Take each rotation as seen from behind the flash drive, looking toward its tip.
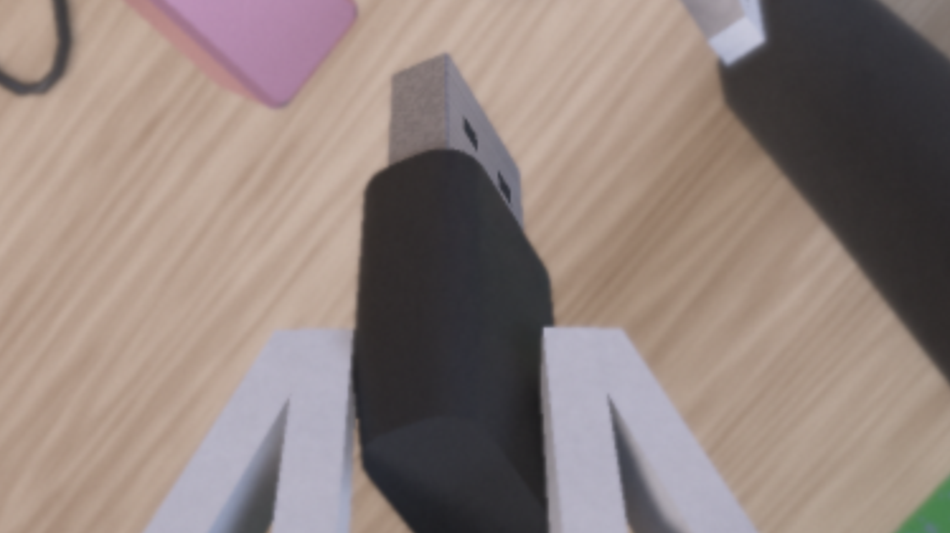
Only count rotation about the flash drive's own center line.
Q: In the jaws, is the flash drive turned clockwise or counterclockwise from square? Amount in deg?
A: Counterclockwise, 27 degrees
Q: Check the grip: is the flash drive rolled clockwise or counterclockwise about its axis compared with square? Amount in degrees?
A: Counterclockwise, 27 degrees
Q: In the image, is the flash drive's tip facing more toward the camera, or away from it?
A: Away
